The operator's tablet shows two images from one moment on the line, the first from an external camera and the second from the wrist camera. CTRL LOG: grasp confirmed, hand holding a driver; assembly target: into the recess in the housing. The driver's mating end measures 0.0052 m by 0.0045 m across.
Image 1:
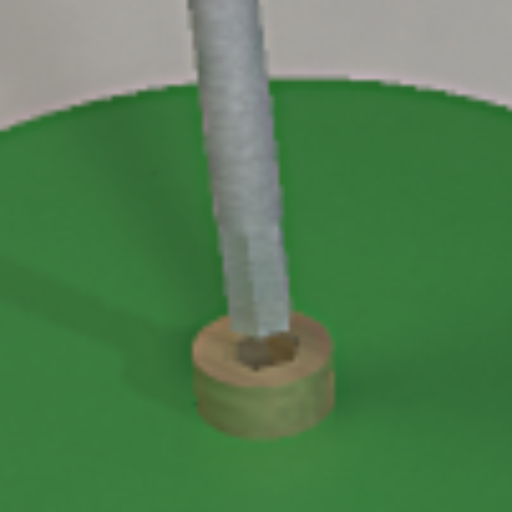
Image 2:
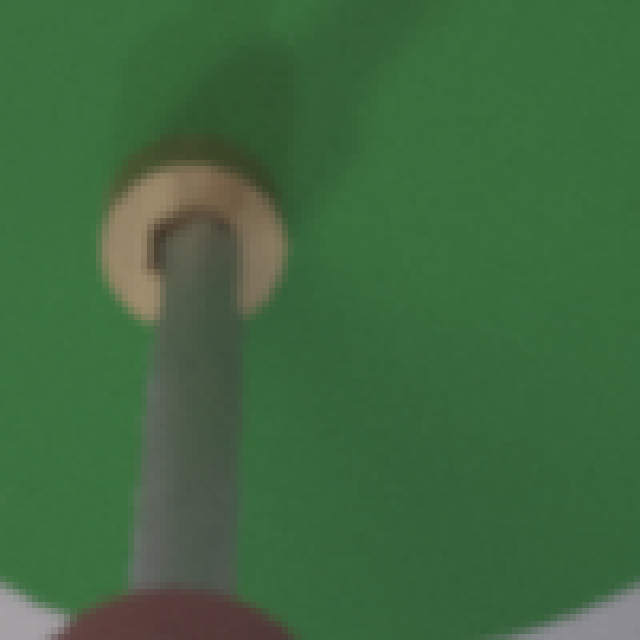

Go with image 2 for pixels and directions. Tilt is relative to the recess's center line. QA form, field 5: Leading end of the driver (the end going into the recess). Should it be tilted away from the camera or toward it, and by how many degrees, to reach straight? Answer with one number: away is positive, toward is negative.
-2°
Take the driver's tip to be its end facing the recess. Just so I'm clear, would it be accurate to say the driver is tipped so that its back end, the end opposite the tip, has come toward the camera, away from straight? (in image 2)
Yes
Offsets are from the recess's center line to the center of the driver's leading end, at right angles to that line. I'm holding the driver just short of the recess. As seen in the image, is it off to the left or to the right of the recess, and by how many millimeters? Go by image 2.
To the right, 0.6 mm
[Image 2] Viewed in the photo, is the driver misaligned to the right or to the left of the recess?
Right
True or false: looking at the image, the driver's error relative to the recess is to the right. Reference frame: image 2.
True
